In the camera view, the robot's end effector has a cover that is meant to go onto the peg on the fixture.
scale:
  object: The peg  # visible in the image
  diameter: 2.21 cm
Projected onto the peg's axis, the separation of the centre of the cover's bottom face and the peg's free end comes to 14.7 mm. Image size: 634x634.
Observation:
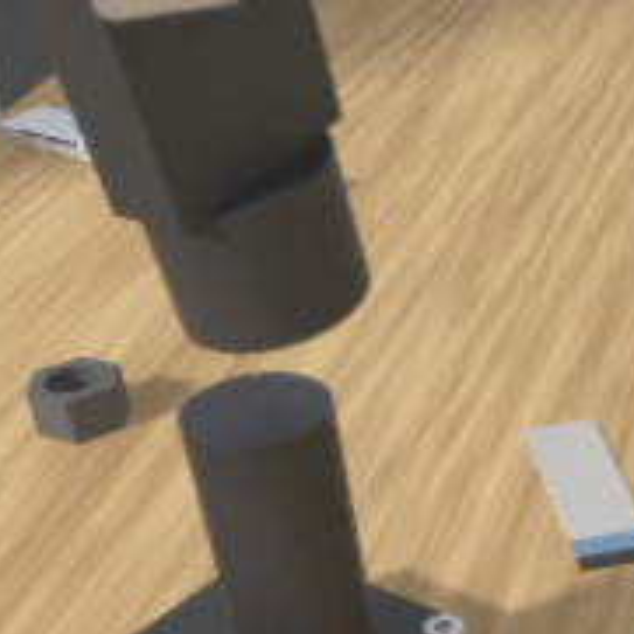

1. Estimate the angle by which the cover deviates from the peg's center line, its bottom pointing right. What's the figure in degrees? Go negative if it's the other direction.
7
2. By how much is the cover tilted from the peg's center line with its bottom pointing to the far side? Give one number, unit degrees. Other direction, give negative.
4
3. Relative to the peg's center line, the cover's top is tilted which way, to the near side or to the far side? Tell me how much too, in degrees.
4° to the near side
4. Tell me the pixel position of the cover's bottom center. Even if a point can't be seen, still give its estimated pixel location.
(276, 301)
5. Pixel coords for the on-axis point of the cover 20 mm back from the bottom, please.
(227, 153)
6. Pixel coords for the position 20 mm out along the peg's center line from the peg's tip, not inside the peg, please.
(224, 269)
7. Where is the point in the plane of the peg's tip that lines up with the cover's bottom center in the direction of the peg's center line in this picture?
(297, 401)
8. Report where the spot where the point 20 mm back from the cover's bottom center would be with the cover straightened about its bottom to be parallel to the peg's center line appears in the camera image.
(245, 146)
